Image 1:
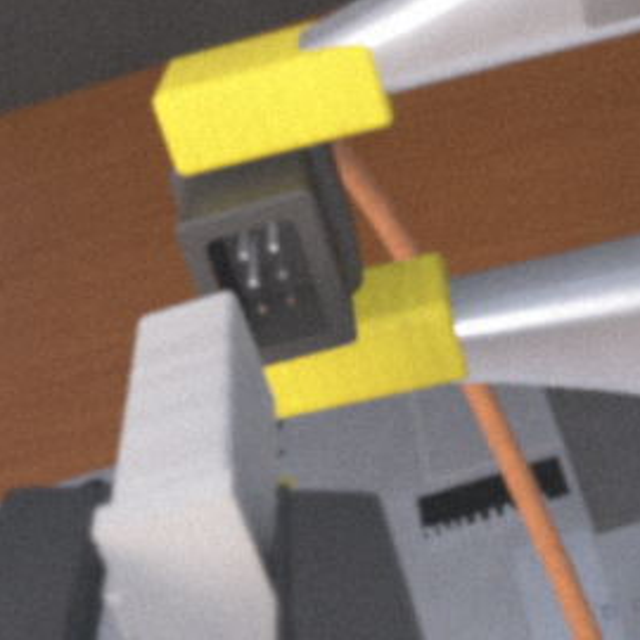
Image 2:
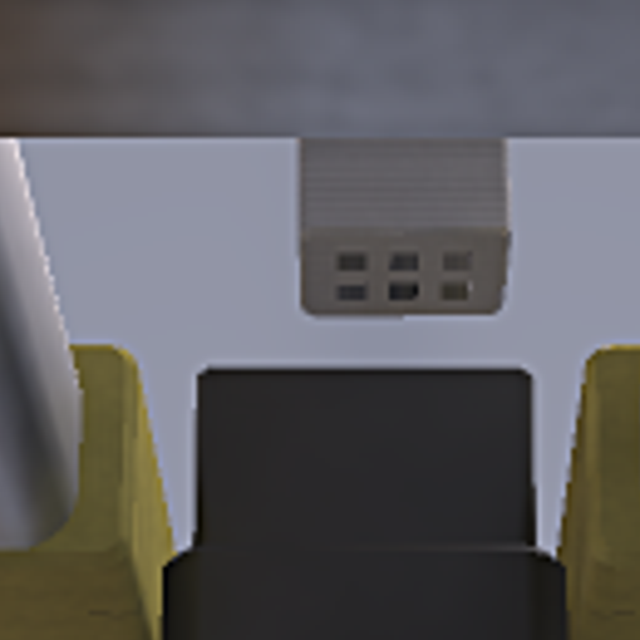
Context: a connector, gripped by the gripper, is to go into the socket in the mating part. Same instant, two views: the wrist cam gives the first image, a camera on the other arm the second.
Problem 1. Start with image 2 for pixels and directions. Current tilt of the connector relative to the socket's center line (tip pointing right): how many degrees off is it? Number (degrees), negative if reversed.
1
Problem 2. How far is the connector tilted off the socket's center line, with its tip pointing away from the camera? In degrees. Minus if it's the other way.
2
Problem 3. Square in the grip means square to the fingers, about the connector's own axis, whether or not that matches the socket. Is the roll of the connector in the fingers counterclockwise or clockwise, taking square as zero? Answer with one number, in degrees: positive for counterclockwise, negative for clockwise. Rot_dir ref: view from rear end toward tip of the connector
19
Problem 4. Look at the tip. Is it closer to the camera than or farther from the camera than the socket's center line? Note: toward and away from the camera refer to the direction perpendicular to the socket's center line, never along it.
Farther
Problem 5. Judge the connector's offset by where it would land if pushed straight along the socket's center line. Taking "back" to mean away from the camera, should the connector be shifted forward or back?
forward
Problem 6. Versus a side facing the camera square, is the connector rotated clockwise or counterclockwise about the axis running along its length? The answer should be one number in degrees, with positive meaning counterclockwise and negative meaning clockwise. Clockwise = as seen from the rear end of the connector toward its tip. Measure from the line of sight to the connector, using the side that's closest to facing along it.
2
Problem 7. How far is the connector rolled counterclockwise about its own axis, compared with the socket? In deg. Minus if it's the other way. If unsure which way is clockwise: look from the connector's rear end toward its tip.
1
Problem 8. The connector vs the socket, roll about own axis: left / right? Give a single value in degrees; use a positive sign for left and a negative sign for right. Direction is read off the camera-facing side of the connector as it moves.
-1
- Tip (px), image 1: [208, 361]
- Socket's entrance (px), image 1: [267, 287]
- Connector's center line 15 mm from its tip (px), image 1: [202, 496]
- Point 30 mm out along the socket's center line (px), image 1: [265, 530]
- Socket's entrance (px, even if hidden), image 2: [366, 434]
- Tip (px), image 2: [404, 277]
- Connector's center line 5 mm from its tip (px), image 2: [402, 197]
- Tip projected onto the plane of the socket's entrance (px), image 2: [404, 477]
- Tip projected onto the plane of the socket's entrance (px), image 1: [216, 281]
